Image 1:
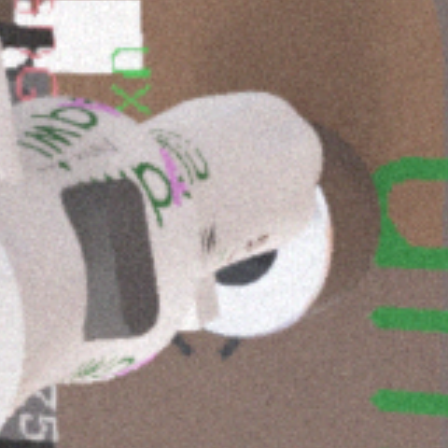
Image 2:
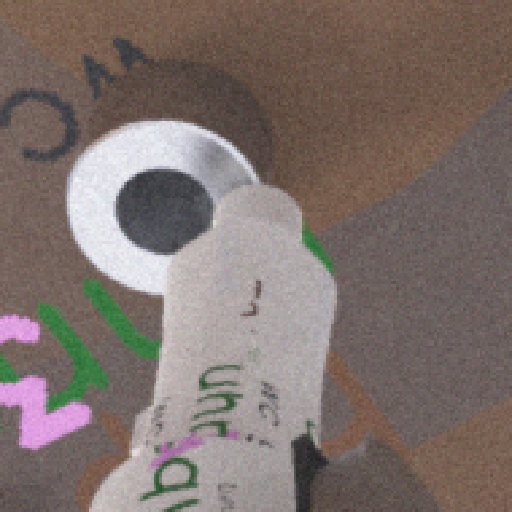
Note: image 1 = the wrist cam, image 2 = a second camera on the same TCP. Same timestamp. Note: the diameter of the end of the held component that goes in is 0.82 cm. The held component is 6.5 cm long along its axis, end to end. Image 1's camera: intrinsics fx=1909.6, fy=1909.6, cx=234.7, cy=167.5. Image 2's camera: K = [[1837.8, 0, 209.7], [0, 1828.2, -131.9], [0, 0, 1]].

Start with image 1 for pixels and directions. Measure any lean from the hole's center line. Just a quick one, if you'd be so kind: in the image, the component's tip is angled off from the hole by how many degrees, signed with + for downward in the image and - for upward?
-2°
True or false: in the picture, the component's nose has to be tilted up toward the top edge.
False
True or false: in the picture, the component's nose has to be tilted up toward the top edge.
False
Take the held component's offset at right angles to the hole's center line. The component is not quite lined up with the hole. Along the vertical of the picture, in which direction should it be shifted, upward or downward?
Downward
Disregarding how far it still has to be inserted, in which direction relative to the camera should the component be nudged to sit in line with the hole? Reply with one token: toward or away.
away
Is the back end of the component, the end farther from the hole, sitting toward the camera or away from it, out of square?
Toward the camera
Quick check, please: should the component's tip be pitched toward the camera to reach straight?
Yes
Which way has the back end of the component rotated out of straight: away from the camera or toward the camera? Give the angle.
Toward the camera, 2°
